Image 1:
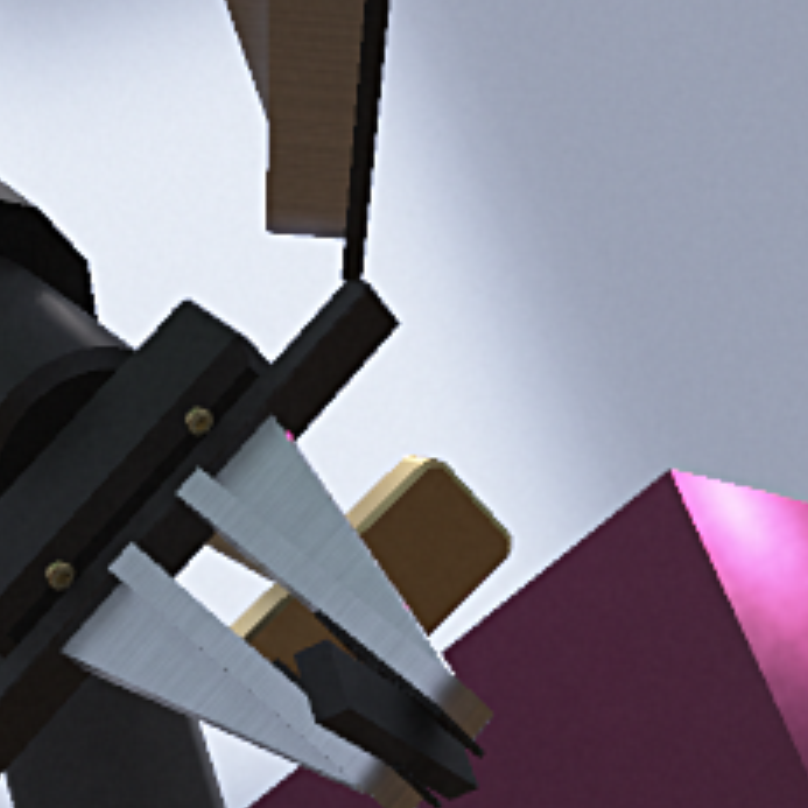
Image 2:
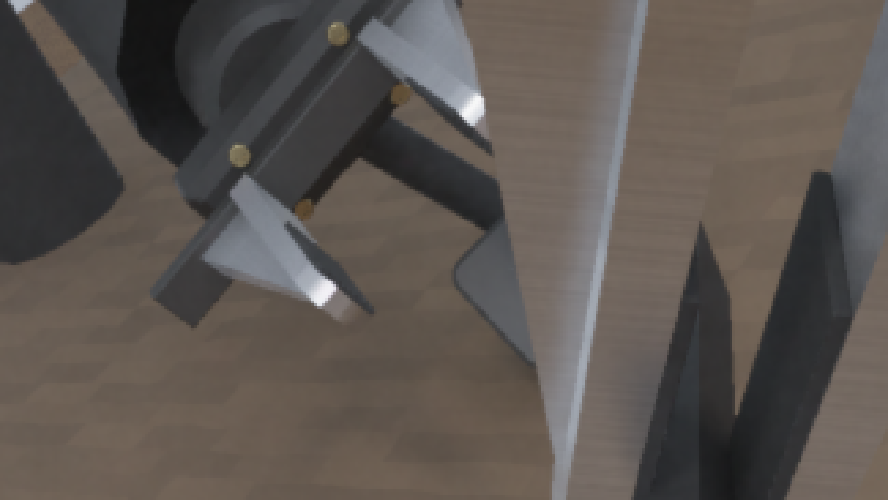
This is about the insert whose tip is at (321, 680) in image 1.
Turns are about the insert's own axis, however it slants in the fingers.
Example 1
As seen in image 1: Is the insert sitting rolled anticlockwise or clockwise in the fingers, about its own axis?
Clockwise

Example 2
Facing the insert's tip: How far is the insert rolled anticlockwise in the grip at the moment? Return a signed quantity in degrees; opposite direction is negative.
-29
